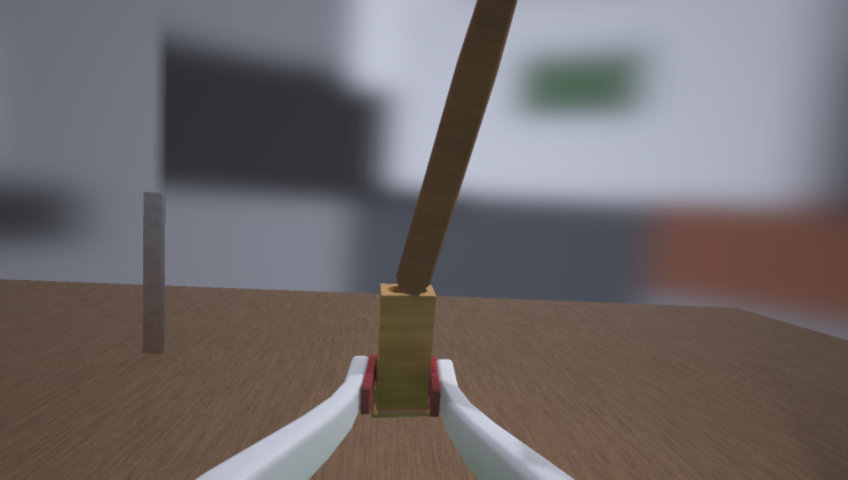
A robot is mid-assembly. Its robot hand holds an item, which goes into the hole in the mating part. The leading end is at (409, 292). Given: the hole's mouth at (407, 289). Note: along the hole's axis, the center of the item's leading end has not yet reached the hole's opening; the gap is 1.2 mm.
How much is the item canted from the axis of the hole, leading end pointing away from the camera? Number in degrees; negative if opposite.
+8.6

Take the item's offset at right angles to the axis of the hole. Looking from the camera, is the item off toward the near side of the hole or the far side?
Near side

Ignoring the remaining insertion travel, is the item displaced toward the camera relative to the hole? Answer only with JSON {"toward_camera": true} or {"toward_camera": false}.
{"toward_camera": true}

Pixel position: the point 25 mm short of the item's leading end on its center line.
(434, 210)

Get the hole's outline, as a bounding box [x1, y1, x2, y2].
[387, 286, 427, 293]

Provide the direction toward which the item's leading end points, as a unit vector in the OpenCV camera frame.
[-0.27, 0.90, 0.35]

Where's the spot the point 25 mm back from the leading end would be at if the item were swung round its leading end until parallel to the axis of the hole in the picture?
(415, 204)

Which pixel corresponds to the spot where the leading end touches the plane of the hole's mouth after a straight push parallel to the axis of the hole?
(409, 296)
